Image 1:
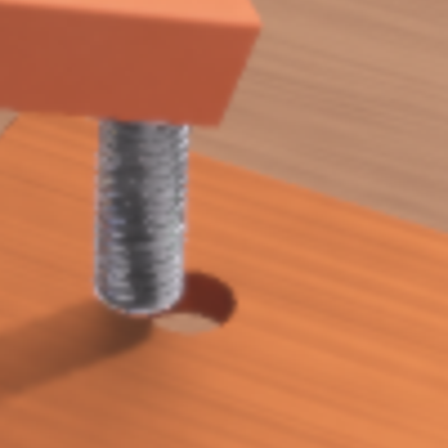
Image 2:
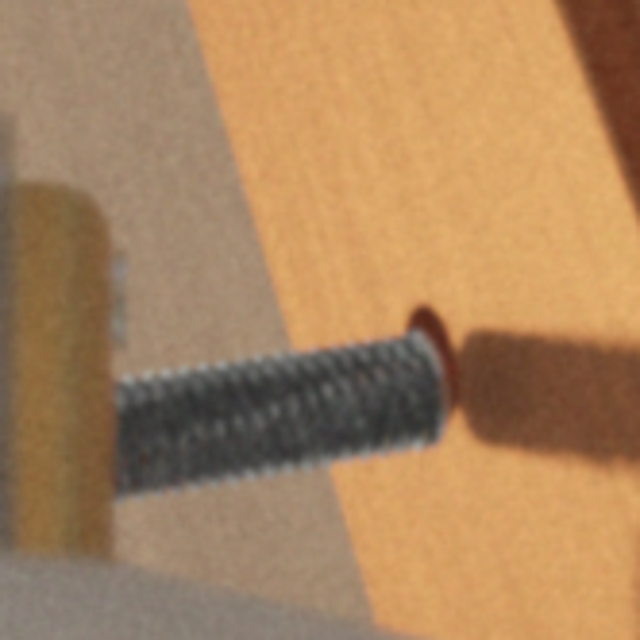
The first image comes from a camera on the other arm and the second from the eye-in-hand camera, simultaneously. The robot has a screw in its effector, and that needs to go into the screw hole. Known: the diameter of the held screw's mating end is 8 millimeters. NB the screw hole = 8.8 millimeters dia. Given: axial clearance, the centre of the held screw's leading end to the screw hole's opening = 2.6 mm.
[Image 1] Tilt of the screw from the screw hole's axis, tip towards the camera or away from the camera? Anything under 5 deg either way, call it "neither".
neither
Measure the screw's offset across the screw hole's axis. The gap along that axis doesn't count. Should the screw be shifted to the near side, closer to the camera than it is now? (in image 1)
No
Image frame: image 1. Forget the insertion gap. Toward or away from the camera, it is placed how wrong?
Too much toward the camera
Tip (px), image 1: x=137, y=290
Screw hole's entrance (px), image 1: x=187, y=301
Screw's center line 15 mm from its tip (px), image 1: x=143, y=148
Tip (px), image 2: x=426, y=390
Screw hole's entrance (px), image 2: x=429, y=367
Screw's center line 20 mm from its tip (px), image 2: x=136, y=437
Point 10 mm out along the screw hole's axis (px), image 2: x=290, y=383
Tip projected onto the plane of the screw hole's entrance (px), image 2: x=462, y=386
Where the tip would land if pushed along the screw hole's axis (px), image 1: x=136, y=313
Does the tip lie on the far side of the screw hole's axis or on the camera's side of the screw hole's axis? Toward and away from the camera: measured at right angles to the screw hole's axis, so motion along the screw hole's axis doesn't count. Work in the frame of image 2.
Camera's side
